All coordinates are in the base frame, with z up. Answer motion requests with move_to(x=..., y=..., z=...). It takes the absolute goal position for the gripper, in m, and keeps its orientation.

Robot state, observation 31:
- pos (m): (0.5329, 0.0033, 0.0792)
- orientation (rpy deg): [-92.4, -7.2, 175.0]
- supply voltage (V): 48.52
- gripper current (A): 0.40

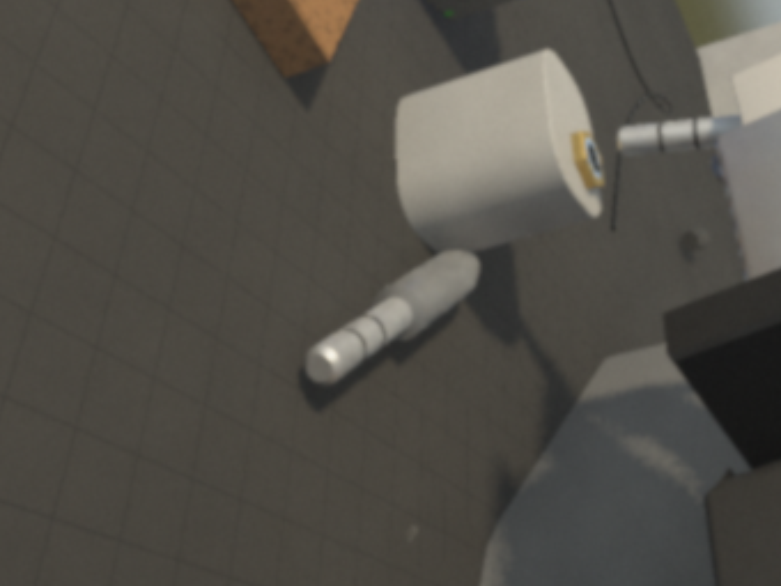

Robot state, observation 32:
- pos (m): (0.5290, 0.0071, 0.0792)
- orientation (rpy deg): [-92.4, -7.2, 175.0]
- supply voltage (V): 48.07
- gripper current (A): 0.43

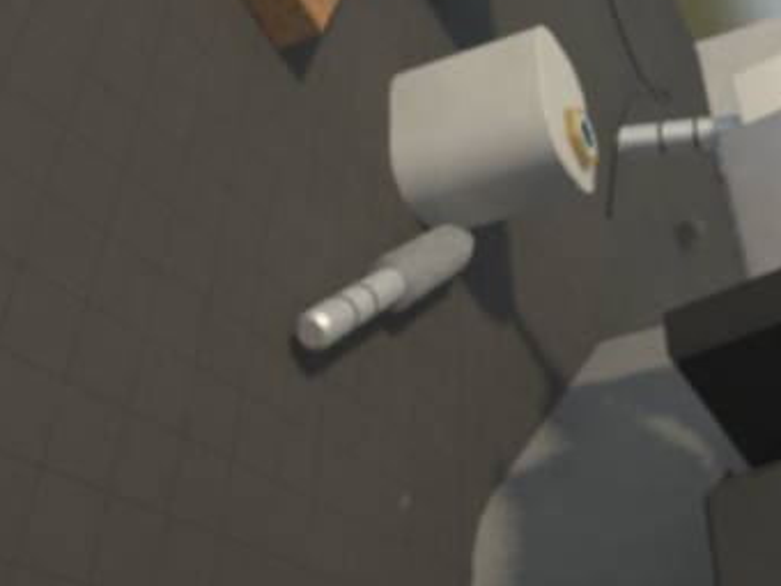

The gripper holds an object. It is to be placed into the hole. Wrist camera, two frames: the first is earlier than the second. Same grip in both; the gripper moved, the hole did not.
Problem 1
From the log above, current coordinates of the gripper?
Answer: (0.5290, 0.0071, 0.0792)
